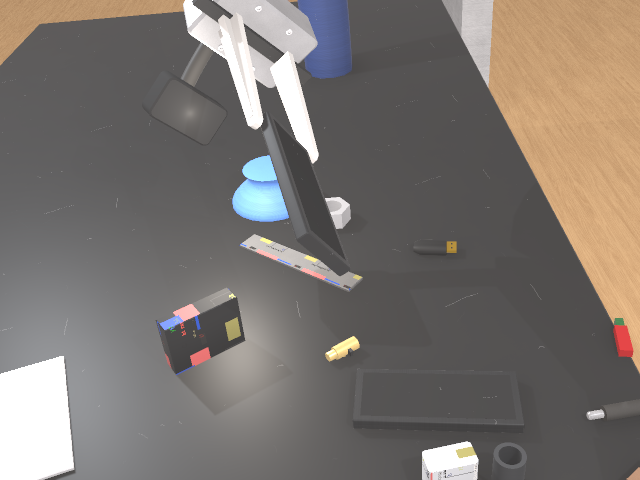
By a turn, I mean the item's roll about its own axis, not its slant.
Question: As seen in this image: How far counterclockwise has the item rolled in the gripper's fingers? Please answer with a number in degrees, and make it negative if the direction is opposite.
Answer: -11

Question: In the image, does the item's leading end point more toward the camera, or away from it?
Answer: toward
